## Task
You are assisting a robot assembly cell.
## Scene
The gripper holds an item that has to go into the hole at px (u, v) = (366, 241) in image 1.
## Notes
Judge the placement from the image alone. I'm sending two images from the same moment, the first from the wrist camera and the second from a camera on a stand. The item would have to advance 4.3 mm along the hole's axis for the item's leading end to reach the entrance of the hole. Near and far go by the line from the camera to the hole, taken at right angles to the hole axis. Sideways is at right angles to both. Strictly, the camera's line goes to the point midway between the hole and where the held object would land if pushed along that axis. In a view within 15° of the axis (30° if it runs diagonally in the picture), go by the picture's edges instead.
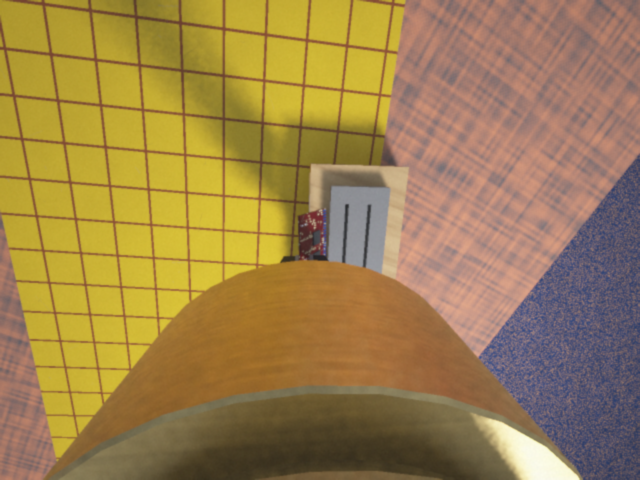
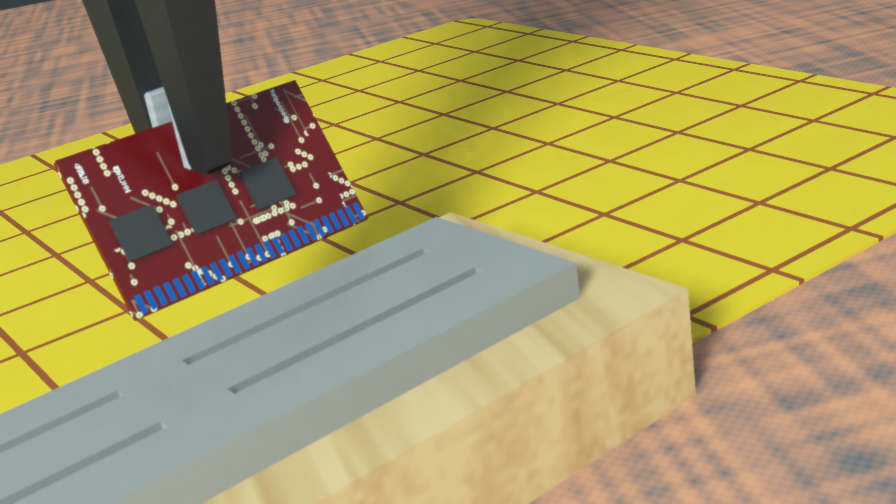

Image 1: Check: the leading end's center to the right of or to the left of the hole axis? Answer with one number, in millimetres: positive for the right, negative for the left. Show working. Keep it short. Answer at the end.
Leading end at [325, 245], hole at [366, 241]
Gap along the axis ≈ 4.3 mm
Pushed straight in, it lands at [324, 243]
Its miss has a component of 38.0 px to the left
Scale that way ≈ 1.39 px/mm
Offset = 38.0 / 1.39 = 27.3 mm
So: -27.3
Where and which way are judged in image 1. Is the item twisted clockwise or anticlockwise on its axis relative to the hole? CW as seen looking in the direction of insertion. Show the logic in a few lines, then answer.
Across its leading end, its midline runs from [324, 209] to [325, 279]
Matched to the hole, that would run from [326, 209] to [323, 279]
So it's rolled about 3° anticlockwise
So: anticlockwise
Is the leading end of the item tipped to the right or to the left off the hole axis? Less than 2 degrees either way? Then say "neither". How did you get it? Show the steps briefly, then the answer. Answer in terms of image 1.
Leading end at [325, 245]
30 mm back along its center line: [302, 258]
If it were straight, that would be at [329, 261]
The difference has a component of 23.3 px to the left
At about 1.64 px/mm, that's 23.3 / 1.64 = 14.2 mm
Its back end leans asin(14.2 / 30) = 28° that way, so its leading end points to the right
So: right
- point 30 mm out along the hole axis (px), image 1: [377, 255]
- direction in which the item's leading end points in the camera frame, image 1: [0.49, -0.23, 0.84]
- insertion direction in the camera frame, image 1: [-0.06, -0.28, 0.96]
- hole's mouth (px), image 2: [363, 325]
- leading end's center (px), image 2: [258, 266]
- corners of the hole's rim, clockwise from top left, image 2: [226, 388], [475, 266], [484, 270], [234, 393]
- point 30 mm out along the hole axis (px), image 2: [331, 165]
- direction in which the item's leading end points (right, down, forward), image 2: [0.47, 0.88, -0.06]
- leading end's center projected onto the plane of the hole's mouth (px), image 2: [263, 286]
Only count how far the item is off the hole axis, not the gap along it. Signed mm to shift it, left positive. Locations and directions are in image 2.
-16.3 mm
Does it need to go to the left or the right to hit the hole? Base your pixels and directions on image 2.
right
